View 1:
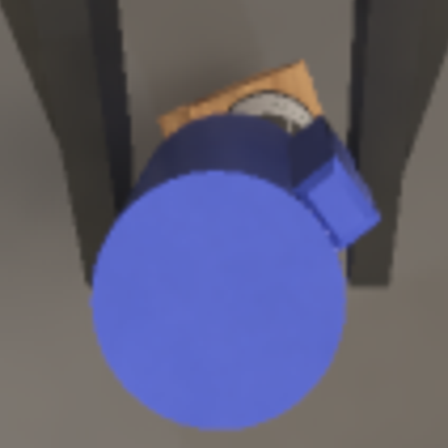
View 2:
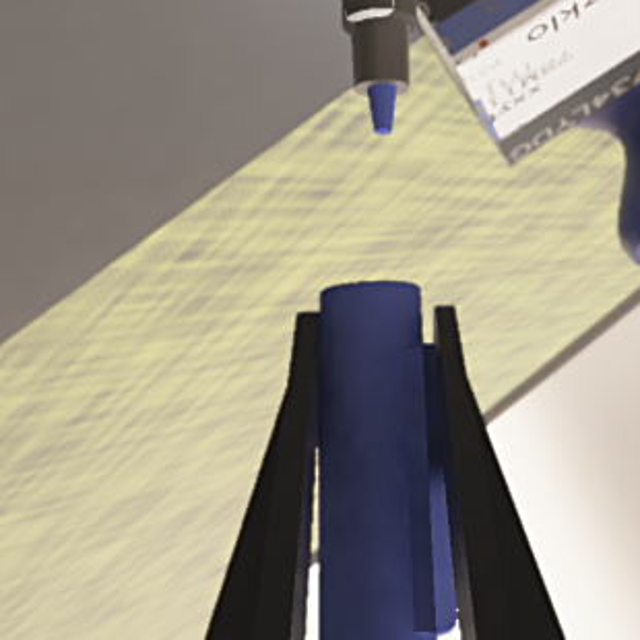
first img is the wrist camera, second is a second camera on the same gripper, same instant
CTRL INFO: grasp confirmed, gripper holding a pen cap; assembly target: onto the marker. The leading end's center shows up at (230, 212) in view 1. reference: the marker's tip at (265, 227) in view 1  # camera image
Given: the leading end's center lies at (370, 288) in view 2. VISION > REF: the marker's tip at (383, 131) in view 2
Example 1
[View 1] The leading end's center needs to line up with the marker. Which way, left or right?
right

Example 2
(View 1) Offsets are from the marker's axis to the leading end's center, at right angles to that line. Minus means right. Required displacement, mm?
-2 mm

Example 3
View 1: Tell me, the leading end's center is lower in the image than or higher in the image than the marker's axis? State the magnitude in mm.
higher, 3 mm

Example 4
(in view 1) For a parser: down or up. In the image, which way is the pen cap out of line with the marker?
up
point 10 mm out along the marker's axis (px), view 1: (264, 247)
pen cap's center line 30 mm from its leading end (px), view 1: (219, 296)
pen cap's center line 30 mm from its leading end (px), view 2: (377, 621)
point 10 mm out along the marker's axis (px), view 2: (385, 211)
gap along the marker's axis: 19 mm
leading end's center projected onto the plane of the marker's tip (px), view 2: (367, 124)
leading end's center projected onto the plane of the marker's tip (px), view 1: (236, 177)
